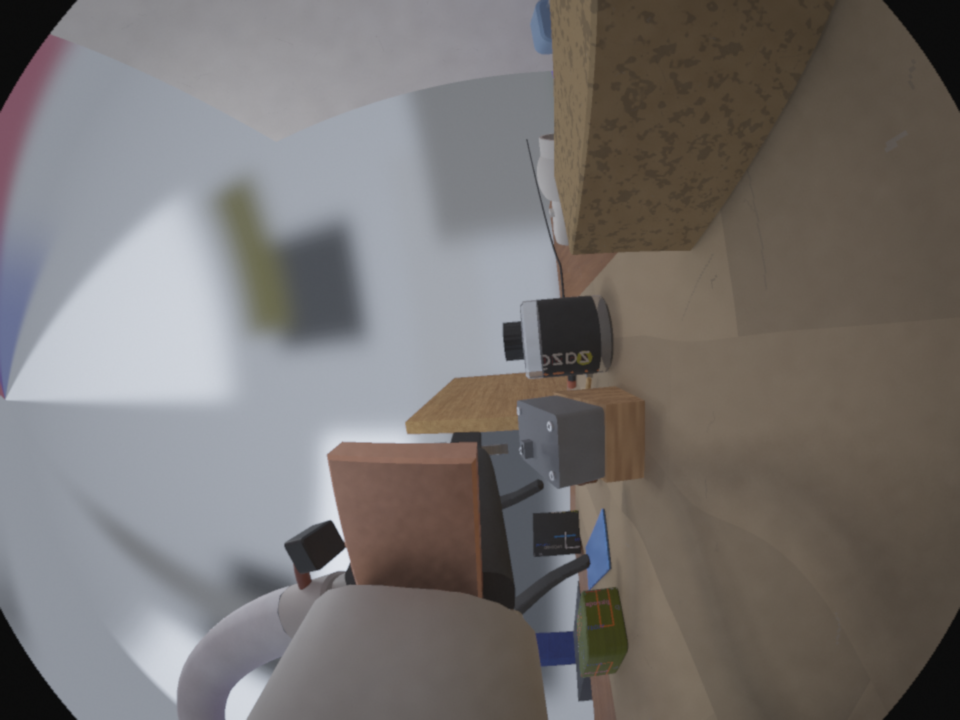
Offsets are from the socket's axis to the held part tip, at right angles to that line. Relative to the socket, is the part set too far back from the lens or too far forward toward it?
Too far forward toward the lens, 3.5 mm.
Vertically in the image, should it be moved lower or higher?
Lower
